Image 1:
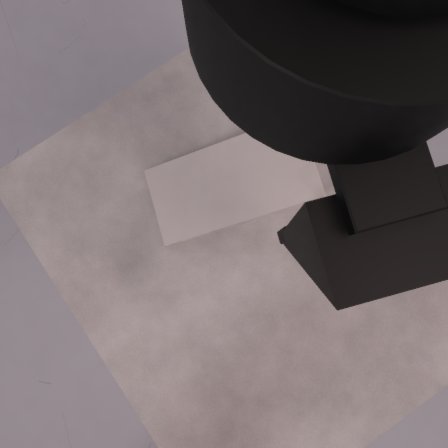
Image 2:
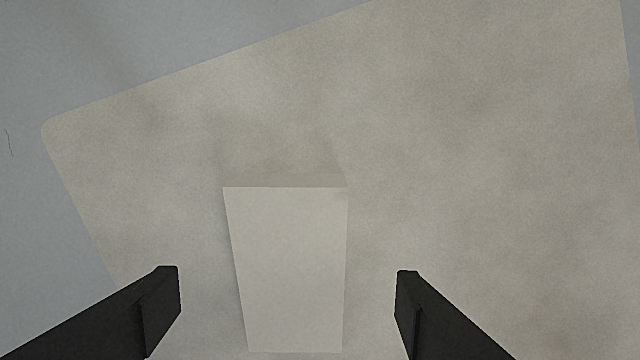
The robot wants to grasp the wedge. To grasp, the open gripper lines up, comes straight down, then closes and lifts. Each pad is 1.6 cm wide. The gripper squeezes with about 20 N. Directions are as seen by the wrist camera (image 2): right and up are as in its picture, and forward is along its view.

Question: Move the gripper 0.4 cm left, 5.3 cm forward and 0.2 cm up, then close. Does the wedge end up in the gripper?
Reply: Yes.

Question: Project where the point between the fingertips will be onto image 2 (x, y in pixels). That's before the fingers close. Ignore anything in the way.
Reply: [290, 252]

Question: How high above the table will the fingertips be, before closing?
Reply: 1.2 cm

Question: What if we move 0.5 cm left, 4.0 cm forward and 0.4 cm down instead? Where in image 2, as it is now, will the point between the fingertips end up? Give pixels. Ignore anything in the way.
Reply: [284, 271]

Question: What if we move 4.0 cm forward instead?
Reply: [295, 262]
